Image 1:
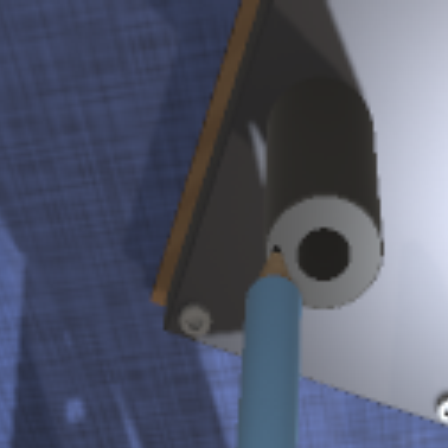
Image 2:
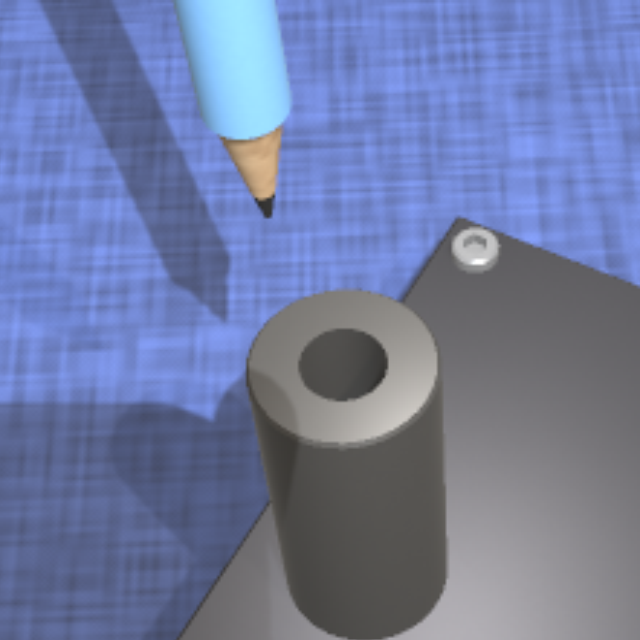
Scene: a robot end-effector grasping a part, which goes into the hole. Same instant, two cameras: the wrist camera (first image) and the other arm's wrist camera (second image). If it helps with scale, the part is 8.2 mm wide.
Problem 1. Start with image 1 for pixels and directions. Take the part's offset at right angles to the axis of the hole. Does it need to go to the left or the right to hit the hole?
right

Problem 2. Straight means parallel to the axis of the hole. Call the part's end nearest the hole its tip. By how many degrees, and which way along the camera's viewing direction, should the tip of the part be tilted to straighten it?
1.5° away from the camera

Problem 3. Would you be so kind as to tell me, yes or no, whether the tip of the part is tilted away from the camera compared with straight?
No

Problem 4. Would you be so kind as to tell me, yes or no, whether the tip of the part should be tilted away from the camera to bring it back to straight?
Yes

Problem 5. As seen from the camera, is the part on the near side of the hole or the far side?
near

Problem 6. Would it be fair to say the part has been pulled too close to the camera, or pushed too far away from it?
pulled

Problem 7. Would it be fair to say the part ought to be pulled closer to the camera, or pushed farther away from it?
pushed
